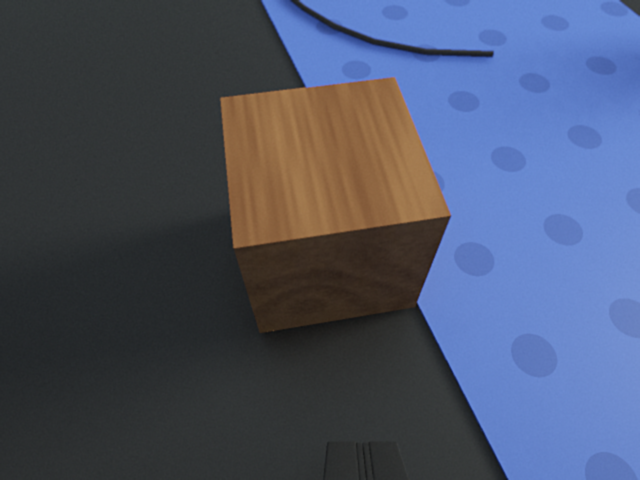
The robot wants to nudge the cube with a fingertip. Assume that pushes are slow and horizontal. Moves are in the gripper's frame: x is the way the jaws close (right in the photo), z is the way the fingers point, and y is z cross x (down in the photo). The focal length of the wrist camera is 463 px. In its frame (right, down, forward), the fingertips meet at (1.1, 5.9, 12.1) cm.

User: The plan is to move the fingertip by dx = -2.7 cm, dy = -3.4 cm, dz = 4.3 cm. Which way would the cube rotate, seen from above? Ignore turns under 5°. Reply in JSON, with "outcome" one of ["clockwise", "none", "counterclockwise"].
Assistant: {"outcome": "clockwise"}
